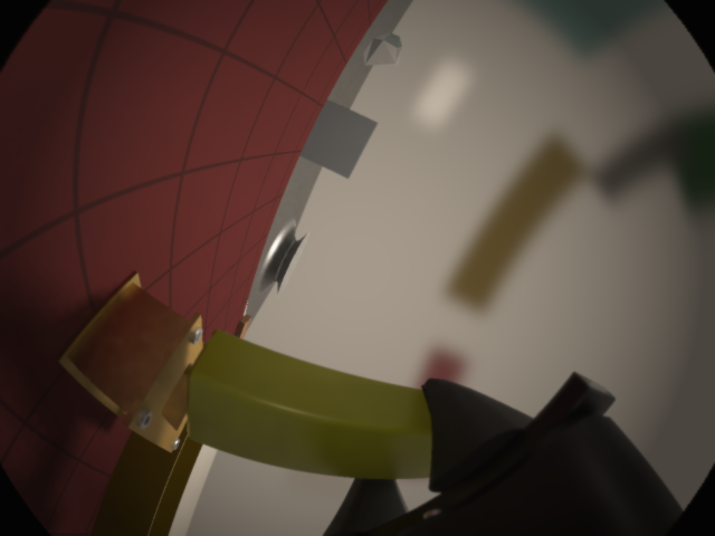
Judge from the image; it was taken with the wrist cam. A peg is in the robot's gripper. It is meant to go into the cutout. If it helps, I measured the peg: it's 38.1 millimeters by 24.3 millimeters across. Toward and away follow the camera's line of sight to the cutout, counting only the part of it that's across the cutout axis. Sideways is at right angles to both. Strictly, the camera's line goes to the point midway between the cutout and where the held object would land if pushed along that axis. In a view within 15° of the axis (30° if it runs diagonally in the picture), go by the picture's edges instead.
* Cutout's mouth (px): (182,400)

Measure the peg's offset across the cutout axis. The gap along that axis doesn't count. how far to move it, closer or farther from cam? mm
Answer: farther, 27.8 mm

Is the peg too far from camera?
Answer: No
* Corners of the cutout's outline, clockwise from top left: (190,360), (197,391), (177,431), (160,413)
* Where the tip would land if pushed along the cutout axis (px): (174,371)

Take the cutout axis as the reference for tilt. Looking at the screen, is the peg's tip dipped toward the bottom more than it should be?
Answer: Yes

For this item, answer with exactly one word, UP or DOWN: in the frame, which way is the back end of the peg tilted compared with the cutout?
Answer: UP
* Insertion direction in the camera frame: [-0.89, -0.44, -0.15]
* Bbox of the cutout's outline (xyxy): [160, 360, 197, 431]

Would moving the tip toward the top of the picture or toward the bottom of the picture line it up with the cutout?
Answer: Down

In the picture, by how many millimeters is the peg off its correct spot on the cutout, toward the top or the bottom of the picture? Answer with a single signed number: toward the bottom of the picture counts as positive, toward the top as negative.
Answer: -8.4 mm
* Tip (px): (198,386)
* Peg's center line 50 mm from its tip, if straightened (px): (333,443)
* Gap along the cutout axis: 9.8 mm
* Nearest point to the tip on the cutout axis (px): (201,411)

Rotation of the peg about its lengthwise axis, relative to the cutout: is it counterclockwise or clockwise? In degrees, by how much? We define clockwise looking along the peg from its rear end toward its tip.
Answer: Clockwise, 20 deg
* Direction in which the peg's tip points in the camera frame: [-0.90, -0.37, -0.24]

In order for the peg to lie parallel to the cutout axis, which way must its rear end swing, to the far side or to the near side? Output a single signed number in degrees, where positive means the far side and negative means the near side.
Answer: -2
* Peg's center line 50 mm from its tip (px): (335,428)
